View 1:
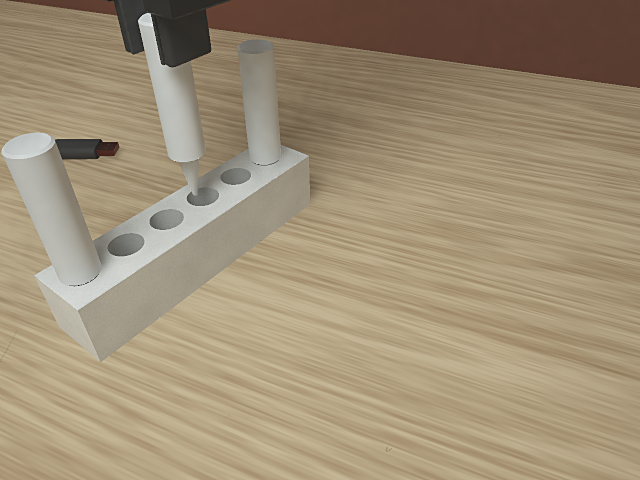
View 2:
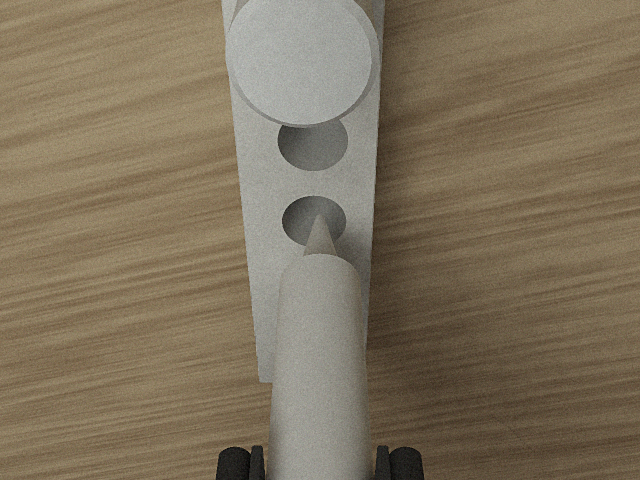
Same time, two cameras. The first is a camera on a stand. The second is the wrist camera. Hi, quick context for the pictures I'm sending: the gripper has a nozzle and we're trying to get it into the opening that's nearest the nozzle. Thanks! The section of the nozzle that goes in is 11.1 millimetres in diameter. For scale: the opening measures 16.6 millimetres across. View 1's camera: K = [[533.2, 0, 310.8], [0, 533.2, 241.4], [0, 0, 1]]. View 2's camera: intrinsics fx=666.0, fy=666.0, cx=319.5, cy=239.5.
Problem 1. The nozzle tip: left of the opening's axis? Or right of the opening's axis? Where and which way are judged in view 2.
Right
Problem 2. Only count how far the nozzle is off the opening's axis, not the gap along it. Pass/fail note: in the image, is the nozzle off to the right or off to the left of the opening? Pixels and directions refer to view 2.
Off to the right
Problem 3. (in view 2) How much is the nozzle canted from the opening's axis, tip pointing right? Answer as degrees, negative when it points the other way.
0
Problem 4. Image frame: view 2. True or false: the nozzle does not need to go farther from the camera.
False
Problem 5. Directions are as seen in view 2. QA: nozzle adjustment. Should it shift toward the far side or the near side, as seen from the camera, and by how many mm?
Far side, 3.3 mm
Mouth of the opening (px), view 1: [202, 196]
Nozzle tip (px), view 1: [195, 194]
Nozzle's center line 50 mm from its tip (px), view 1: [177, 102]
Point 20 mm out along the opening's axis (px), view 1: [196, 163]
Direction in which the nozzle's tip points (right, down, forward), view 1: [0.02, 0.76, 0.64]
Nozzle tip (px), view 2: [320, 218]
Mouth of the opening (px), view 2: [314, 222]
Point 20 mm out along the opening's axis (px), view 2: [313, 274]
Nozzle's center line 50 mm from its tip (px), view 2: [320, 374]
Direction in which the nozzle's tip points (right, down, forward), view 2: [0.00, -0.63, 0.78]
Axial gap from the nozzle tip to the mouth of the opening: 2.6 mm
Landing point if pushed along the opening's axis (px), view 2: [320, 211]
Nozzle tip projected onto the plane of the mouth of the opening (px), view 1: [196, 198]
